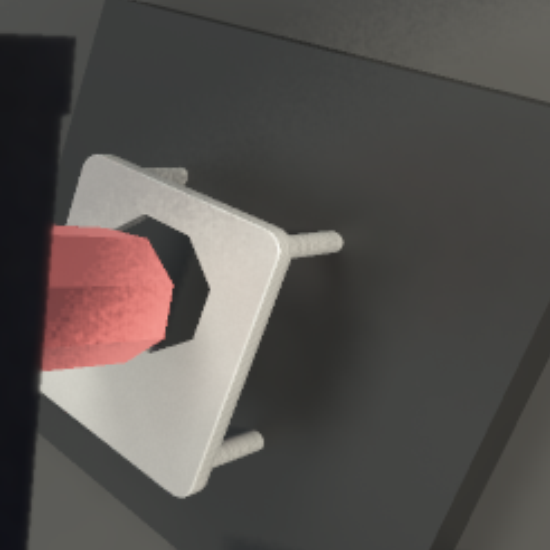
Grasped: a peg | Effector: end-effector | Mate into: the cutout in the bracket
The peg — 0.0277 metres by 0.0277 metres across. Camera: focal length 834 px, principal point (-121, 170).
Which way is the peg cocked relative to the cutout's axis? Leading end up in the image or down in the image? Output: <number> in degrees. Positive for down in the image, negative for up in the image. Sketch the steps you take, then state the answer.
Leading end at (114, 293)
20 mm back along its center line: (54, 295)
If it were straight, that would be at (53, 303)
The difference has a component of 7.4 px up in the image
At about 4.87 px/mm, that's 7.4 / 4.87 = 1.5 mm
Its tail end leans asin(1.5 / 20) = 4° that way, so its leading end points down in the image
Answer: 4
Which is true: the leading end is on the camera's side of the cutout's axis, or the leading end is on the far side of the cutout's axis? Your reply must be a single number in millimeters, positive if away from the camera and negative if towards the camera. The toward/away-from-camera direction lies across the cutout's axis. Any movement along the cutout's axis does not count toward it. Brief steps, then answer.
Leading end at (114, 293), cutout at (147, 283)
Gap along the axis ≈ 9.5 mm
Pushed straight in, it lands at (141, 289)
Its miss has a component of 6.9 px away from the camera
Scale that way ≈ 3.63 px/mm
Offset = 6.9 / 3.63 = 1.9 mm
Answer: 1.9
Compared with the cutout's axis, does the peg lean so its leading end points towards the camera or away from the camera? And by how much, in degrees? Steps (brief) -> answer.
If it were straight, the peg would be seen about 39° from end-on
It's seen about 37° from end-on
Its tail end leans 39 - 37 = 2° towards the camera, so its leading end points away from the camera
Answer: away, 2 degrees
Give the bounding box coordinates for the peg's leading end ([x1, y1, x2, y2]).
[64, 229, 171, 359]
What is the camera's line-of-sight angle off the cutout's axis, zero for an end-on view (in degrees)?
37 degrees
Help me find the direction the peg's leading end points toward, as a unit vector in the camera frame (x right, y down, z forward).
[0.80, 0.07, 0.60]
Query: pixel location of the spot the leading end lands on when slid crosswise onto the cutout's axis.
(120, 287)
